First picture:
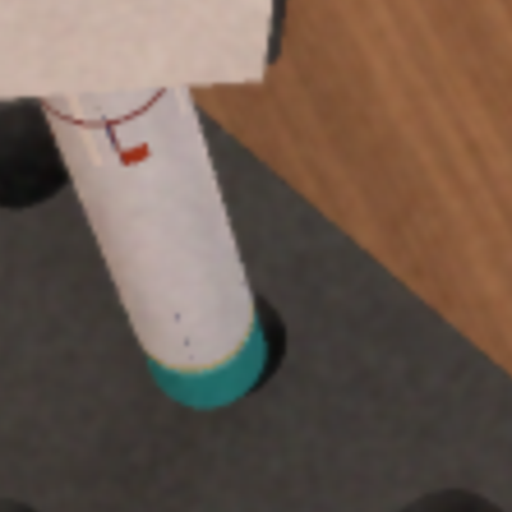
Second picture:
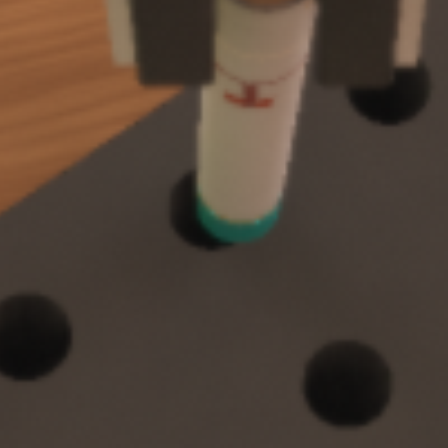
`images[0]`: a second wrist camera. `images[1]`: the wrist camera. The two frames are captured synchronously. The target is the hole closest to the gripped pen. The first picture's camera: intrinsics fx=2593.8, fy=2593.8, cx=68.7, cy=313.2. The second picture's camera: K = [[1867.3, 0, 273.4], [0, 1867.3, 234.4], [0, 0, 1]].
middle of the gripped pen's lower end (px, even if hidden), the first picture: [208, 357]
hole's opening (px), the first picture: [224, 343]
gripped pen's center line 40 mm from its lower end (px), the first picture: [134, 151]
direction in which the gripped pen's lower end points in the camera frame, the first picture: [0.18, 0.40, 0.90]
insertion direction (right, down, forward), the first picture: [0.19, 0.42, 0.89]
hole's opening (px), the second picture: [211, 207]
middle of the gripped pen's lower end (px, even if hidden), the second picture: [238, 205]
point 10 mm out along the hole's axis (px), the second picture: [211, 182]
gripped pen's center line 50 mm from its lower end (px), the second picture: [255, 50]
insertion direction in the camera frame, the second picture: [-0.03, 0.29, 0.96]
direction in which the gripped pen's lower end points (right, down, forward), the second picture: [-0.05, 0.29, 0.96]
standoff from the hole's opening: 4 mm
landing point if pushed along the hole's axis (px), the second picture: [237, 216]
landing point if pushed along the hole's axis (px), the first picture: [215, 378]

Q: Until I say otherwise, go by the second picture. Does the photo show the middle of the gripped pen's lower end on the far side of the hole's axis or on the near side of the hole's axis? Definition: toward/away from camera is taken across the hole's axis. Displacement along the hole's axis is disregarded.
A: near side

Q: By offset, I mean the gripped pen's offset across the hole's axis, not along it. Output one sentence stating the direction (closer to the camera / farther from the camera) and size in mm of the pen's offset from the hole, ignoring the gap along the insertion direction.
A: The pen is 1 mm closer to the camera.

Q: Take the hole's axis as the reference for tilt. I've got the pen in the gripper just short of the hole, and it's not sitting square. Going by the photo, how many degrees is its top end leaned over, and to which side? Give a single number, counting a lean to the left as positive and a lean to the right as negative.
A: -2°

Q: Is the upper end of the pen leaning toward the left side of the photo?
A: No

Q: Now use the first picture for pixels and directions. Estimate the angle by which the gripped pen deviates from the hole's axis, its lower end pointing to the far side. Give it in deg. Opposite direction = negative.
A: +2

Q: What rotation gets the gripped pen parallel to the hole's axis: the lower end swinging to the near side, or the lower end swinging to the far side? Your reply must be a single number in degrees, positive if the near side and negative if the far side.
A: +2

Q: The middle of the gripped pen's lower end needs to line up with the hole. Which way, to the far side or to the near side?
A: far side

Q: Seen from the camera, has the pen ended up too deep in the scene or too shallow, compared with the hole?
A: Too shallow
